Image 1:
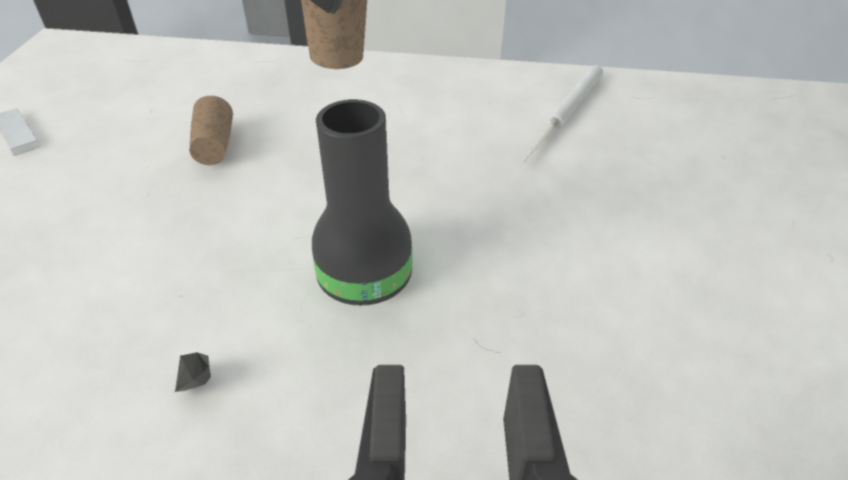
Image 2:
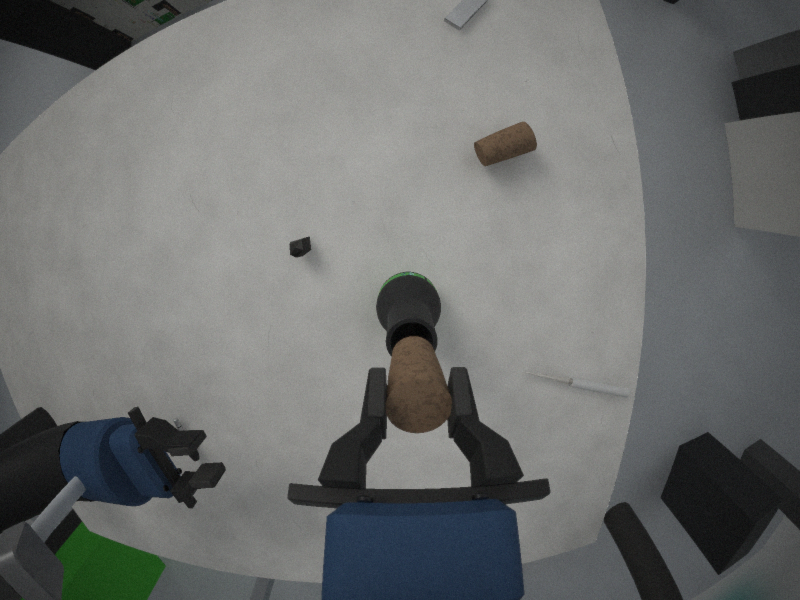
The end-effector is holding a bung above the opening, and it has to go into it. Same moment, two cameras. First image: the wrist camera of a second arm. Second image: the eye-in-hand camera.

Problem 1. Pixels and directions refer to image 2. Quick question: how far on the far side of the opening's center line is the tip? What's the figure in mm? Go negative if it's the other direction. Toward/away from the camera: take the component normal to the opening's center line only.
-4
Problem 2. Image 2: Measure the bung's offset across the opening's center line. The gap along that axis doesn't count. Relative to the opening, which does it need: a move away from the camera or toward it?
away
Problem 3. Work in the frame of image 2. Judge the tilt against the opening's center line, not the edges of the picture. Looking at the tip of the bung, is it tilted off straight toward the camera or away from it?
Toward
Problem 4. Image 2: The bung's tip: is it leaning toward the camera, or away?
toward
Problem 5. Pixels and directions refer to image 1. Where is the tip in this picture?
(336, 55)
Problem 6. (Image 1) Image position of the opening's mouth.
(350, 117)
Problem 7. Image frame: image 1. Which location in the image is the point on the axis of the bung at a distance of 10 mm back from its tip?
(335, 30)
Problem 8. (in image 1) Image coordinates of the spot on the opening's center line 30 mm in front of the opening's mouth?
(344, 47)
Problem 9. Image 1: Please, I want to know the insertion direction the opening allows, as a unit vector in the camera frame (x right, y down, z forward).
[-0.01, 0.72, 0.69]
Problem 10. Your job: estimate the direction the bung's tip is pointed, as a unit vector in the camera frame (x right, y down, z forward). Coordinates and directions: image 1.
[-0.06, 0.72, 0.69]
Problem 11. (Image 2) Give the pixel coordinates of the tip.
(413, 355)
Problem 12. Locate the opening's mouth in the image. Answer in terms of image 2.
(411, 342)
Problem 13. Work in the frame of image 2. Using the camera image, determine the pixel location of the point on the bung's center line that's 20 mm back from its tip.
(415, 377)
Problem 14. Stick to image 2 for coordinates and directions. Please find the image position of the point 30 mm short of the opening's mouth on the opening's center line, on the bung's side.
(413, 365)
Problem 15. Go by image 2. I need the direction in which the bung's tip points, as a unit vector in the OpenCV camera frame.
[-0.01, -0.30, 0.95]
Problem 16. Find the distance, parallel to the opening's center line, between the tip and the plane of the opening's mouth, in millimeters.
26 mm
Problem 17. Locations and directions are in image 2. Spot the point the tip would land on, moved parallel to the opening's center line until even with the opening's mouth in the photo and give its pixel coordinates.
(411, 336)
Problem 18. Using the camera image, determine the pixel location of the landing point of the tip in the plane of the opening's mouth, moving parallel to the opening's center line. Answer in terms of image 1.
(342, 116)
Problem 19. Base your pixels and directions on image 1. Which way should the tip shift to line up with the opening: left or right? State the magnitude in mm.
3 mm right
